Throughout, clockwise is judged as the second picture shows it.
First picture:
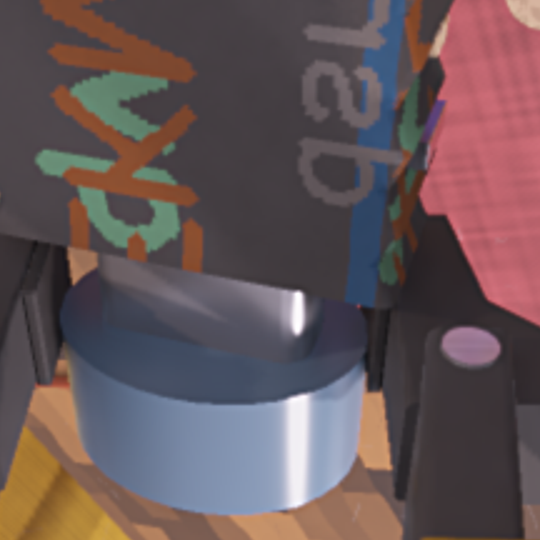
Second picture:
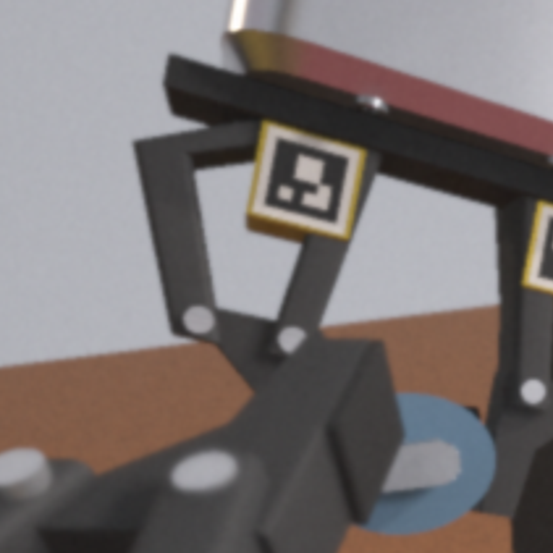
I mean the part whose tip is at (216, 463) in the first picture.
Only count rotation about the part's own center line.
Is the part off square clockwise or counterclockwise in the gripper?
Counterclockwise
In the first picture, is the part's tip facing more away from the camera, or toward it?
Away
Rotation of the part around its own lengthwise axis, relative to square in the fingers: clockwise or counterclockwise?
Counterclockwise
